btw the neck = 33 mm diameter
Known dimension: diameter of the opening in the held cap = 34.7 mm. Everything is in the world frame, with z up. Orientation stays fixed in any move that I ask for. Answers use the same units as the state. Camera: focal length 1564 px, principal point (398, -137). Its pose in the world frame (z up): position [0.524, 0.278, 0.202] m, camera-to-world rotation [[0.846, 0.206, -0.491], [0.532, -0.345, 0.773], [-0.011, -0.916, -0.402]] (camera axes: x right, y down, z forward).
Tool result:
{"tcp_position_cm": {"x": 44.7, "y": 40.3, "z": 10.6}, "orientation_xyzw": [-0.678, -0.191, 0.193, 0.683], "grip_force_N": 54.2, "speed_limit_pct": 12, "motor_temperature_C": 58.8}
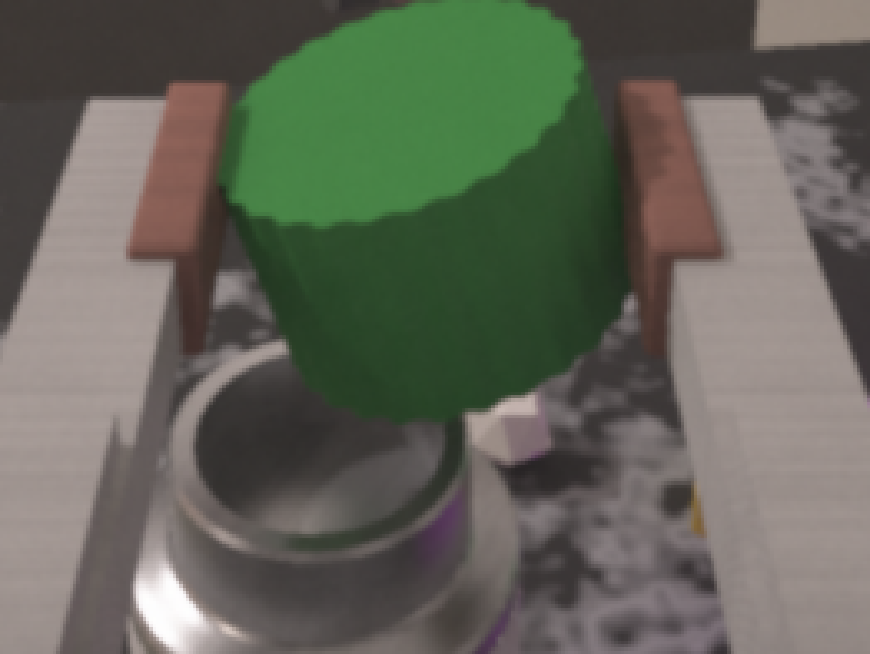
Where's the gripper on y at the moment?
40.3

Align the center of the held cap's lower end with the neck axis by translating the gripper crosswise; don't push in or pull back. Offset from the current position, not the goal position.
{"x": -0.8, "y": -1.6, "z": 0.0}

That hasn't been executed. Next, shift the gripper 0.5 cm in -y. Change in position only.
{"x": 0.0, "y": -0.5, "z": 0.0}
